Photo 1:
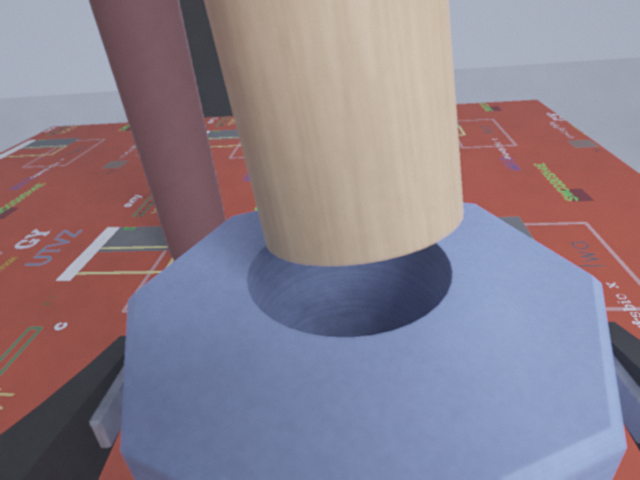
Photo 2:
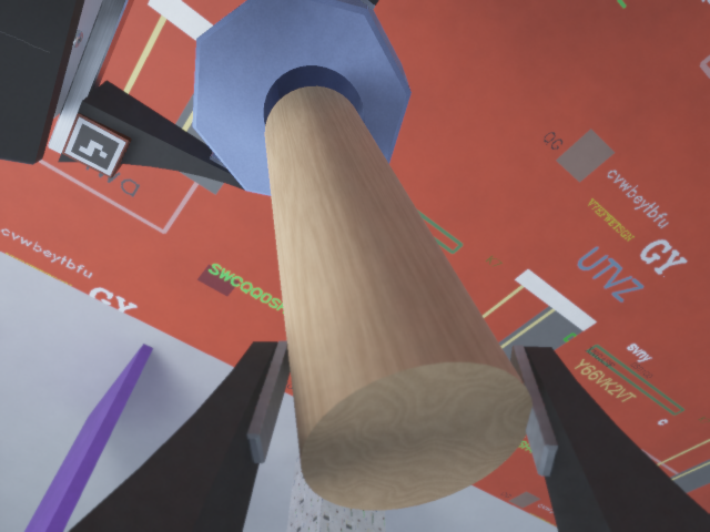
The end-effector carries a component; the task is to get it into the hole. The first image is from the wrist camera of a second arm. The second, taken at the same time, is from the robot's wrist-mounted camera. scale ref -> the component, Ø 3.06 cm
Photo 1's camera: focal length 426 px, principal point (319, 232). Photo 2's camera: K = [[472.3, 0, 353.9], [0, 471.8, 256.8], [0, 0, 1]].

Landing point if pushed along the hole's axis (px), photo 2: (315, 128)
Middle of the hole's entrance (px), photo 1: (347, 265)
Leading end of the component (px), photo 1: (361, 220)
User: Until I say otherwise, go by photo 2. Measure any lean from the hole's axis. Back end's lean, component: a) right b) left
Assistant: a
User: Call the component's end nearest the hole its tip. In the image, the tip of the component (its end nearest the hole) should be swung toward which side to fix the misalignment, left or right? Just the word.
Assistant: right
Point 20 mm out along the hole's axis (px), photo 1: (341, 146)
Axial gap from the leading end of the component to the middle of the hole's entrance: 6.9 mm
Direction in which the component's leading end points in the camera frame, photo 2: [-0.19, -0.57, 0.80]
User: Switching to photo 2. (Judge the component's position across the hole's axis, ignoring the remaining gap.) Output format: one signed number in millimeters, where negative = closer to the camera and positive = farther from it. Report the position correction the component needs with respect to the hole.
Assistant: -3.1
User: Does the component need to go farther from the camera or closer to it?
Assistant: Closer to the camera, by 3.1 mm.
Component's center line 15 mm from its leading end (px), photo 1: (345, 124)
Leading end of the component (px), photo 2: (314, 135)
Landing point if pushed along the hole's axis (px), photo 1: (362, 257)
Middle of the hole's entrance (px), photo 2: (314, 118)
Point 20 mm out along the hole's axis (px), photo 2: (309, 142)
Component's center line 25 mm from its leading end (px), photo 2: (325, 169)
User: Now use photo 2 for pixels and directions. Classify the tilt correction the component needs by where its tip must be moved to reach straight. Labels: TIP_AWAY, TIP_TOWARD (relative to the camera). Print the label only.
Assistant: TIP_TOWARD
